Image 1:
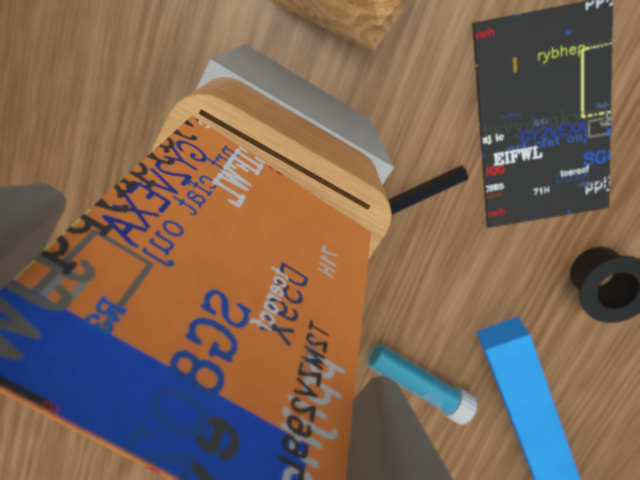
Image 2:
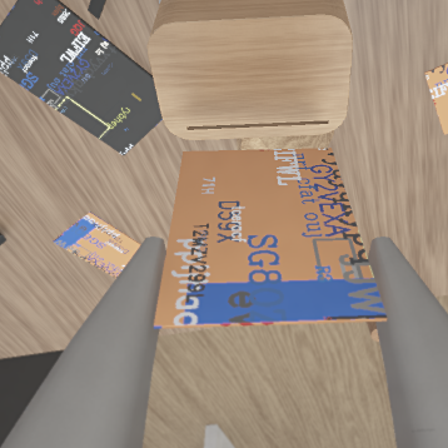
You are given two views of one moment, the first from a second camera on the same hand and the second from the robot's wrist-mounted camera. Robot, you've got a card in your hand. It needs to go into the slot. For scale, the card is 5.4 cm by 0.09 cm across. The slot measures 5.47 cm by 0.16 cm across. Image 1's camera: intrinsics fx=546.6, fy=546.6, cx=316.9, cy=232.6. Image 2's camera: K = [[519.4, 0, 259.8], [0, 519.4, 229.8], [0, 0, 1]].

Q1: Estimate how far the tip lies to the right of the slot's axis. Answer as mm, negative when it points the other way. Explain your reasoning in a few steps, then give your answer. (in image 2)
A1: Tip at x=257, y=150, slot at x=257, y=125
Gap along the axis ≈ 15.6 mm
Pushed straight in, it lands at x=257, y=125
Its miss has a component of 0.4 px right
Scale that way ≈ 2.6 px/mm
Offset = 0.4 / 2.6 = 0.2 mm
=> 0.2
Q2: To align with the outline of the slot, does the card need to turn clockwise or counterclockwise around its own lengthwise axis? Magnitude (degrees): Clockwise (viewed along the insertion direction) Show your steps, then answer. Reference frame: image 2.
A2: Across its tip, its midline runs from x=187, y=152 to x=327, y=148
Matched to the slot, that would run from x=187, y=155 to x=327, y=145
So it's rolled about 3° clockwise
=> counterclockwise, 3 degrees
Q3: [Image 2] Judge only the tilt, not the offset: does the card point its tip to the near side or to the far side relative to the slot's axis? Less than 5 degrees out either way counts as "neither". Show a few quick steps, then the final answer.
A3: If it were straight, the card would be seen about 38° from end-on
It's seen about 28° from end-on
Its tail end leans 38 - 28 = 10° to the near side, so its tip points to the far side
=> far side
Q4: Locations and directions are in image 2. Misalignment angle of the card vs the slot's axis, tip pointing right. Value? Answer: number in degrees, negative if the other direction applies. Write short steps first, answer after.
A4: Tip at x=257, y=150
50 mm back along its center line: x=264, y=231
If it were straight, that would be at x=257, y=254
The difference has a component of 6.8 px right
At about 3.42 px/mm, that's 6.8 / 3.42 = 2.0 mm
Its tail end leans asin(2.0 / 50) = 2° that way, so its tip points left
=> -2
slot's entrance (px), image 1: x=287, y=161
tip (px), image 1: x=283, y=176
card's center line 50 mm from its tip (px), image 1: x=230, y=290
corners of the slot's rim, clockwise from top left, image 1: x=203, y=110, x=368, y=204, x=365, y=208, x=200, y=115
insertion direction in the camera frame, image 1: [0.00, -0.38, 0.93]
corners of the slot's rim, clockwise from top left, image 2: x=188, y=126, x=326, y=120, x=326, y=123, x=189, y=130
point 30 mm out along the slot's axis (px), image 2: x=257, y=176
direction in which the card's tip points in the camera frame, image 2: [-0.04, -0.59, 0.81]
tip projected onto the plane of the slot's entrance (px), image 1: x=286, y=161
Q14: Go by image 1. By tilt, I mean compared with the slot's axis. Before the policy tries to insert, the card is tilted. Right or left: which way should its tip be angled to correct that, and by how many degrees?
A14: Left, 8 degrees
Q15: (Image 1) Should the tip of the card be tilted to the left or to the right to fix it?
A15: The tip should be tilted to the left.
